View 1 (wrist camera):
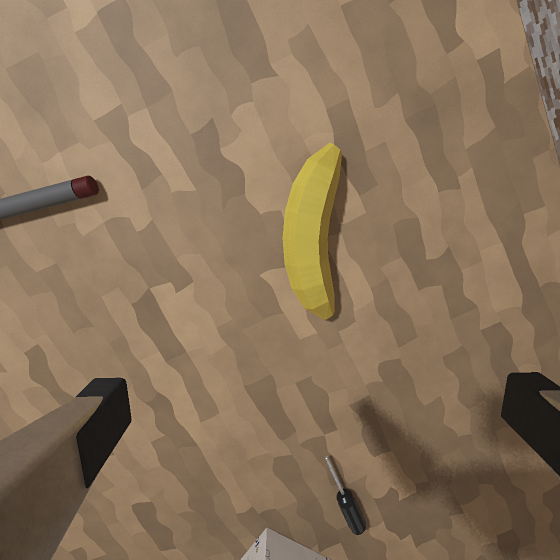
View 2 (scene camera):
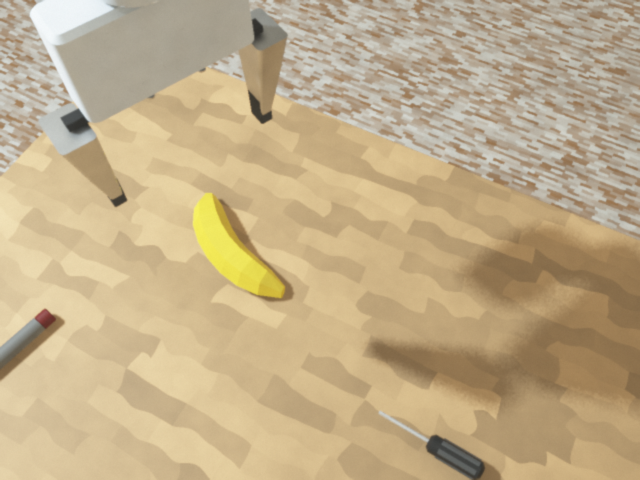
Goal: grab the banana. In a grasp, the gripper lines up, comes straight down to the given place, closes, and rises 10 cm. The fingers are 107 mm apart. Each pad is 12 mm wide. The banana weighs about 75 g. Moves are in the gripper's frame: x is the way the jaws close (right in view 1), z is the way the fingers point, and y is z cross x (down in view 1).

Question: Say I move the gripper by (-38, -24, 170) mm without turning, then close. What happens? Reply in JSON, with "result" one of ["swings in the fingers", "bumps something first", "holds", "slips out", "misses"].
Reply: {"result": "bumps something first"}
